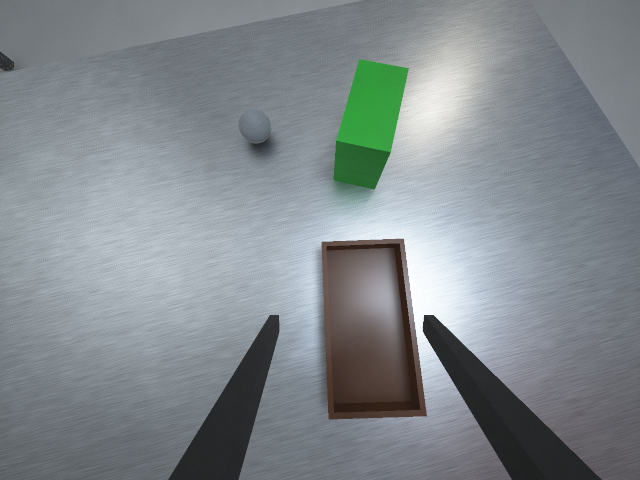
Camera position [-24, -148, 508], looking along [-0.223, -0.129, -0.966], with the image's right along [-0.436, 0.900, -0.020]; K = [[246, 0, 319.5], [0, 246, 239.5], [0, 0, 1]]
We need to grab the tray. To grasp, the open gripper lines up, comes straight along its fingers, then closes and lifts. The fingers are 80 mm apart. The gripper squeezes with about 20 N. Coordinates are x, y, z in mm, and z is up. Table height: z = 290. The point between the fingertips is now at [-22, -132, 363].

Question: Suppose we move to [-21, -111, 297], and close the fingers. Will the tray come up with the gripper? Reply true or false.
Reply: true
